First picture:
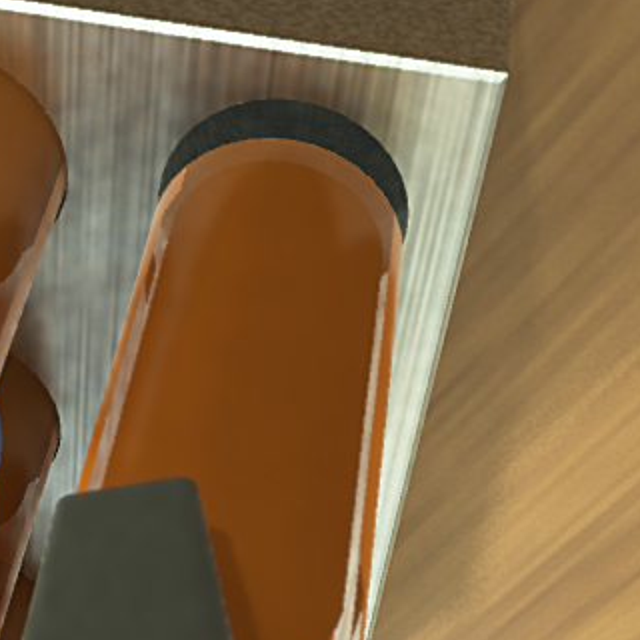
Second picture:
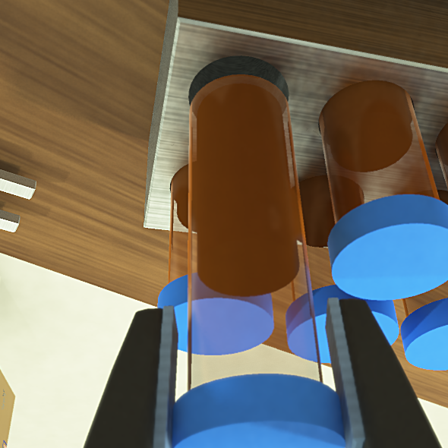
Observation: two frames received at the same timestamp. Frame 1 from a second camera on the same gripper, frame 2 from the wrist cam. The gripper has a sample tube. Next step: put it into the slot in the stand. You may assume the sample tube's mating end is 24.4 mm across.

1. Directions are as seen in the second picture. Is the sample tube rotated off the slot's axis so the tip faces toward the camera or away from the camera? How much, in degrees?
0°
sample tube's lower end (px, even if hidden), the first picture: [277, 243]
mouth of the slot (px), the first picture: [282, 212]
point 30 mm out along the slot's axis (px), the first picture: [245, 407]
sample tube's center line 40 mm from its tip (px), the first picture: [222, 531]
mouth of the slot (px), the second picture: [238, 98]
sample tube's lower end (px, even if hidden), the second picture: [239, 112]
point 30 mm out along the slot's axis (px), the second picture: [243, 188]
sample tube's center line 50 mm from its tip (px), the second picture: [249, 284]
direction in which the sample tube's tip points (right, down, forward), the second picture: [-0.06, -0.83, 0.56]
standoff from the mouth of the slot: 0.5 cm
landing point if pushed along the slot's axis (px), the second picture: [238, 97]
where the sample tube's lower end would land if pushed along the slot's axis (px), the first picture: [283, 211]
